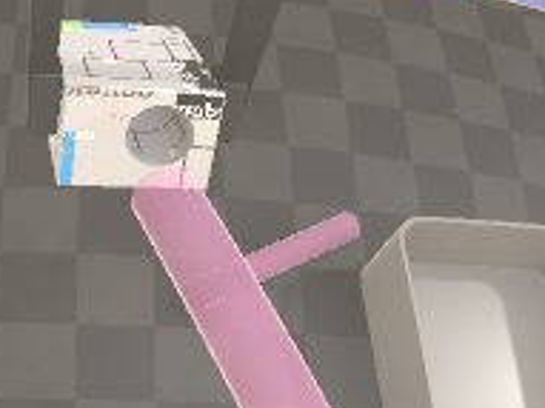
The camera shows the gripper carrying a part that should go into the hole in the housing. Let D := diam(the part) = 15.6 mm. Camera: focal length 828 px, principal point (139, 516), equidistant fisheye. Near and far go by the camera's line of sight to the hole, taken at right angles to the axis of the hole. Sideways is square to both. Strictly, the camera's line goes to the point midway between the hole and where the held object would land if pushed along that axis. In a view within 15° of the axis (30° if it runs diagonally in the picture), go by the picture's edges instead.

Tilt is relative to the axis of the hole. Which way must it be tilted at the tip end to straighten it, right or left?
right

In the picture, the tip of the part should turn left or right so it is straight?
right

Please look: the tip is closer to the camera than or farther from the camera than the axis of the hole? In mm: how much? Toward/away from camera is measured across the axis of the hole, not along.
Farther, 3.4 mm

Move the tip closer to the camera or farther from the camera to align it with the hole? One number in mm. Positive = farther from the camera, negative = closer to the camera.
-3.4

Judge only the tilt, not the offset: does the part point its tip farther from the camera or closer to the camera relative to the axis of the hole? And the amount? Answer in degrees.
Closer, 21 deg

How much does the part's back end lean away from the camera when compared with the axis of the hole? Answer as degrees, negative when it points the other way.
21

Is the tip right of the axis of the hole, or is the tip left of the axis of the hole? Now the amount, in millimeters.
Left, 4.4 mm

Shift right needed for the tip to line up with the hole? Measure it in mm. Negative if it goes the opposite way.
4.4

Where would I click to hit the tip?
(161, 189)

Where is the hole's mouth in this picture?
(160, 136)

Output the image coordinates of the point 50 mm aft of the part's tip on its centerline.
(261, 365)

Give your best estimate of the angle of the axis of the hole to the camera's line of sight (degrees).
28 deg

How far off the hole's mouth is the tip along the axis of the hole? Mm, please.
17.9 mm

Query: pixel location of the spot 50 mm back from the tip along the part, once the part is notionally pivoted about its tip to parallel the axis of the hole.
(212, 325)

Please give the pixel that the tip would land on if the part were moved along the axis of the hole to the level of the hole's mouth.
(147, 154)
